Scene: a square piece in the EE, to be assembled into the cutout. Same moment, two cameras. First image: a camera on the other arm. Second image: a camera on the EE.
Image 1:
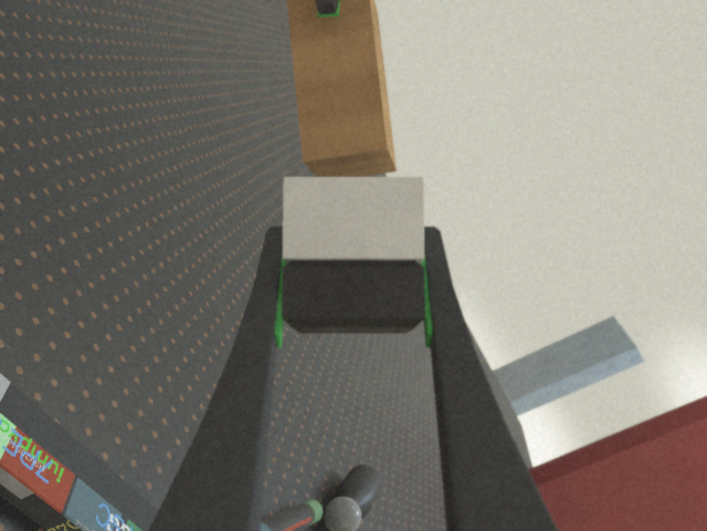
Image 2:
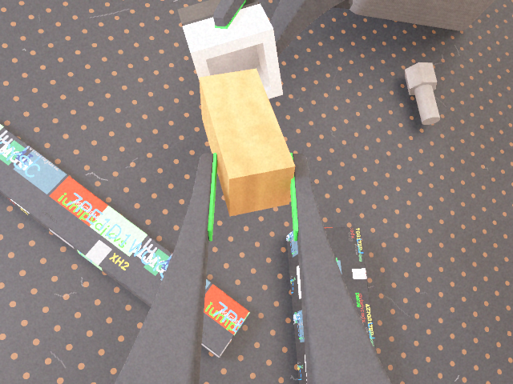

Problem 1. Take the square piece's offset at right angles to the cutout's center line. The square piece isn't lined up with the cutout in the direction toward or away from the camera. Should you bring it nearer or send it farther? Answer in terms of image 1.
Nearer
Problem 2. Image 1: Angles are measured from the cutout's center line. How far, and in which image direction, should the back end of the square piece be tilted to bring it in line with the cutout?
6.1° to the right
